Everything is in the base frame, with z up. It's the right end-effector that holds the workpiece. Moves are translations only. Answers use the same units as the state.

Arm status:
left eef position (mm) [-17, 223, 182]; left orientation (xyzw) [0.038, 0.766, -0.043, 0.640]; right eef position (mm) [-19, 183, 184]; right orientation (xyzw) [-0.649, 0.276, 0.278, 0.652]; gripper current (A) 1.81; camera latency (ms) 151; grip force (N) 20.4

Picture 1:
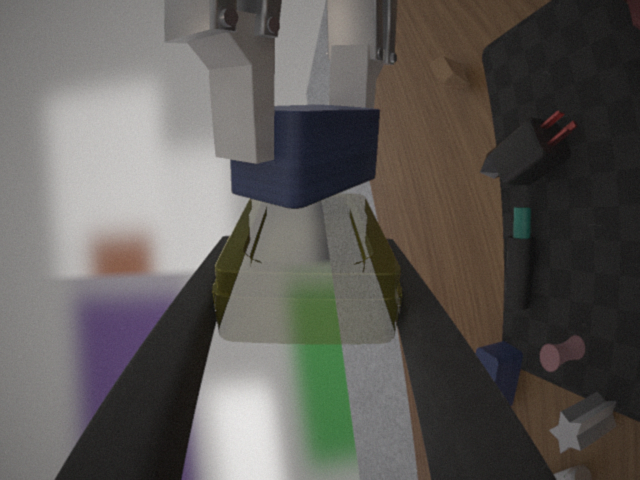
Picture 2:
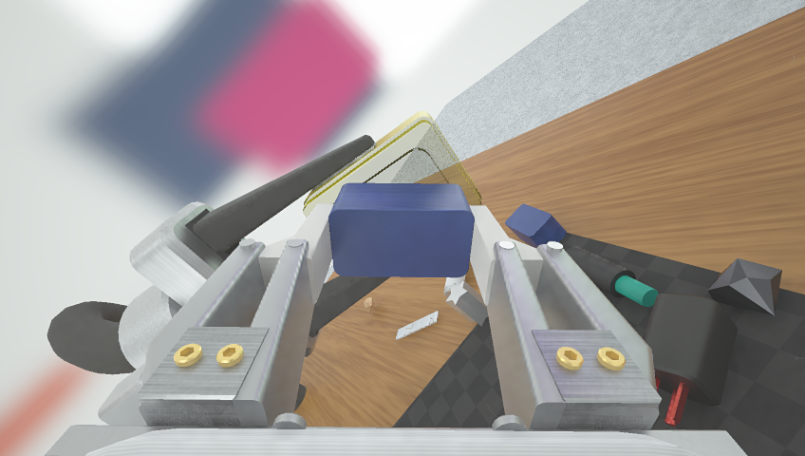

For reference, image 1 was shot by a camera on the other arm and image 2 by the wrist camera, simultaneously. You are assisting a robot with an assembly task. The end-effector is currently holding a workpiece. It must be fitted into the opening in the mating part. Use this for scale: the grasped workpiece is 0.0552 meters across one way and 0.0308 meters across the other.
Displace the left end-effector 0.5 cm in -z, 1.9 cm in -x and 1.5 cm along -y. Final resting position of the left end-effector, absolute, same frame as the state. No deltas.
[-36, 208, 177]
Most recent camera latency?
151 ms
